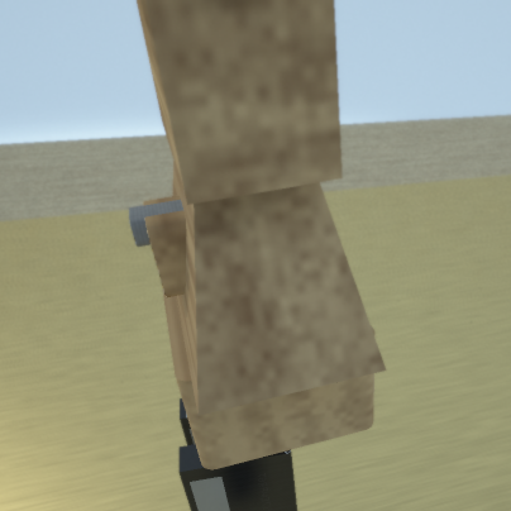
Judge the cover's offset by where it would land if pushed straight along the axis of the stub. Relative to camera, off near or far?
Near
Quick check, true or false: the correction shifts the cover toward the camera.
False
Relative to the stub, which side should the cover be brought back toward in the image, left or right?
Left
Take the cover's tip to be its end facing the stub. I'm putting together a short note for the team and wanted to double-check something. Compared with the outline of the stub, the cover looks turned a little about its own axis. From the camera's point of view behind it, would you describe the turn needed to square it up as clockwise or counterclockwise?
Clockwise
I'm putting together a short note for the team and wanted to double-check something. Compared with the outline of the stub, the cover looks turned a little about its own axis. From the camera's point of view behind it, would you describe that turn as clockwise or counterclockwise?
Counterclockwise
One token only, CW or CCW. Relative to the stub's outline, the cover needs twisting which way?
CW
